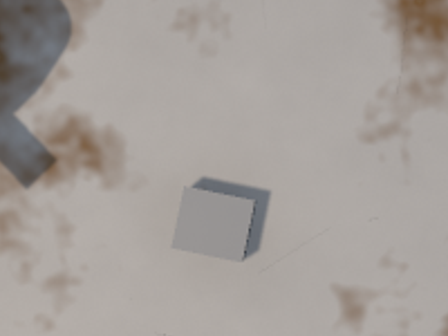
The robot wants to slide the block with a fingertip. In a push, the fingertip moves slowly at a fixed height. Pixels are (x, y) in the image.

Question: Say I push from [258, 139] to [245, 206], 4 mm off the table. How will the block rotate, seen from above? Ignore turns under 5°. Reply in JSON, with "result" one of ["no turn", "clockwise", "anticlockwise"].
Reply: {"result": "clockwise"}
